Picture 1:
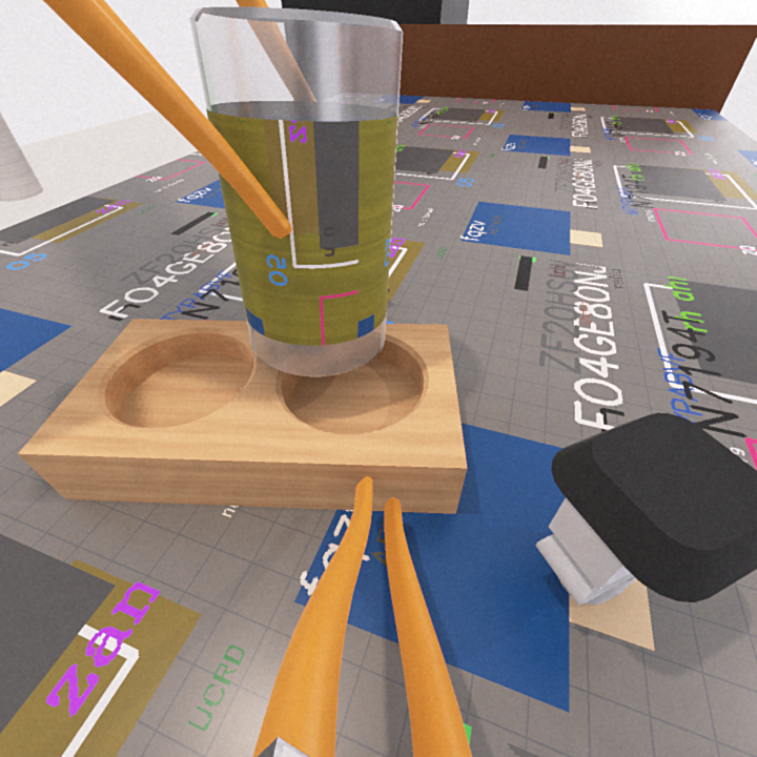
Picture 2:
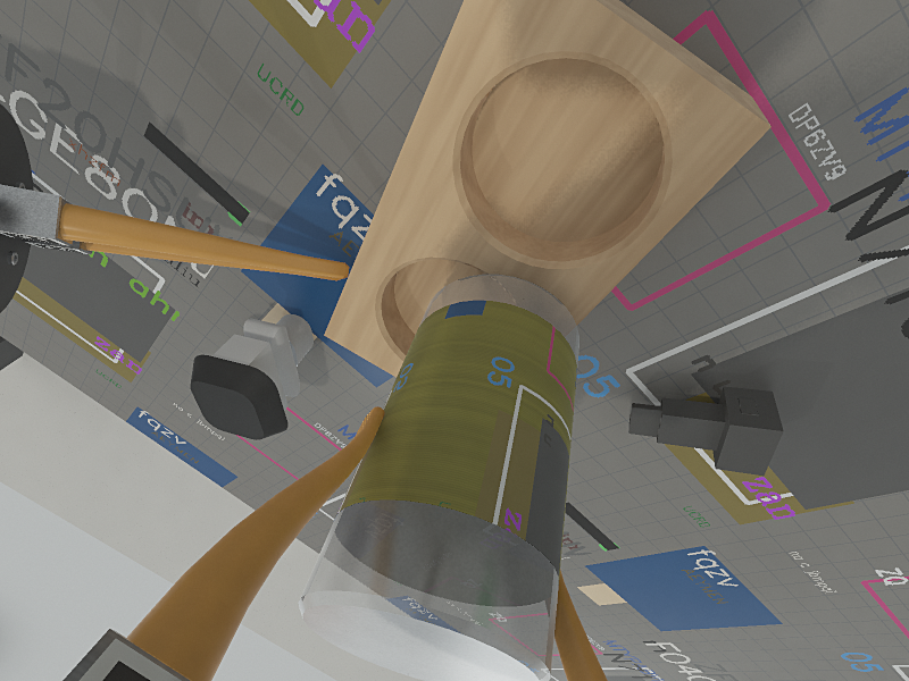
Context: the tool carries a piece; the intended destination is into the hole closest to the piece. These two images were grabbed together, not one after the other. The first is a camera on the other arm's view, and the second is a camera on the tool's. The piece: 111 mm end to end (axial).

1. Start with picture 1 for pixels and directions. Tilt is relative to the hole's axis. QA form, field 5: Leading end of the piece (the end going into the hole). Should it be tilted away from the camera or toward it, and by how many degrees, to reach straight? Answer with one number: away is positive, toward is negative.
4°
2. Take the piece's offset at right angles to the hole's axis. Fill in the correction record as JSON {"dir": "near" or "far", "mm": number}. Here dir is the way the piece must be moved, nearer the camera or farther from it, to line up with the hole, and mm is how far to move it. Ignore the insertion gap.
{"dir": "near", "mm": 20.2}
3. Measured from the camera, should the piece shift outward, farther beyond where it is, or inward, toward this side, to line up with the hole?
Inward
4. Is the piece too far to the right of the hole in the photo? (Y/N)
N
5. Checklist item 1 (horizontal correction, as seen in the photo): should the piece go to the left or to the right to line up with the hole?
Right
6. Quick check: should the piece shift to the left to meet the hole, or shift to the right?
It should shift to the right.
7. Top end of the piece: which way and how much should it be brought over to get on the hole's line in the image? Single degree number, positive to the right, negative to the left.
-3°
